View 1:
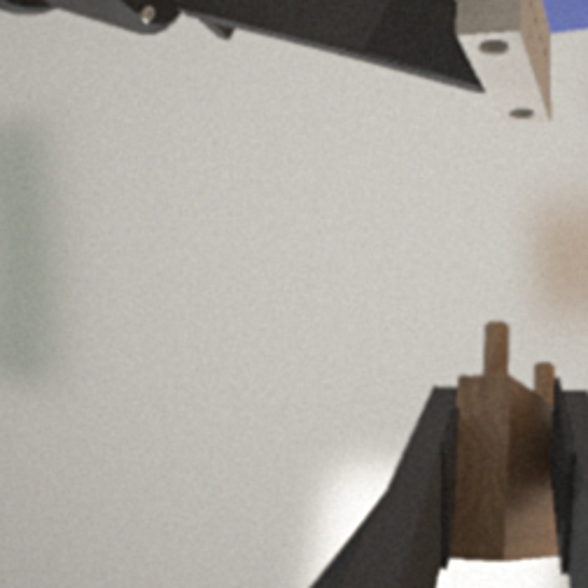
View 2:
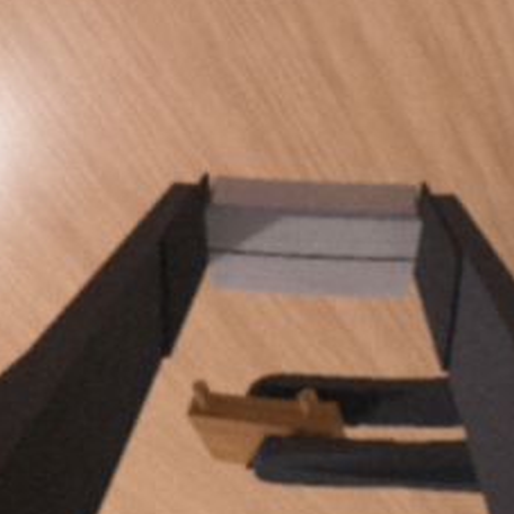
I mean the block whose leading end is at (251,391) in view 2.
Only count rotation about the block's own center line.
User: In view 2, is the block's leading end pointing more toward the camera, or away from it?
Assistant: Toward
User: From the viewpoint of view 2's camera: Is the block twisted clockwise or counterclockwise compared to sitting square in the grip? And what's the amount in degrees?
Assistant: Clockwise, 19°
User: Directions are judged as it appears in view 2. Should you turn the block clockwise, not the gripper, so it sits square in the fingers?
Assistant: No
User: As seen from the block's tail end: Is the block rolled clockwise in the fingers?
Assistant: No
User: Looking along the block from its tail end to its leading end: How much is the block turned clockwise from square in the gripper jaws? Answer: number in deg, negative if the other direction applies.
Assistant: -19
